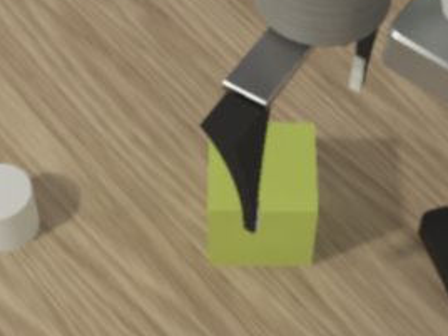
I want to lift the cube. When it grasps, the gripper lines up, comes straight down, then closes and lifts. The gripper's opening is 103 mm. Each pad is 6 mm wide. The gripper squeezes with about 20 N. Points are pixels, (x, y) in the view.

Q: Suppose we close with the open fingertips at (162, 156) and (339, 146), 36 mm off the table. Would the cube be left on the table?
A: No
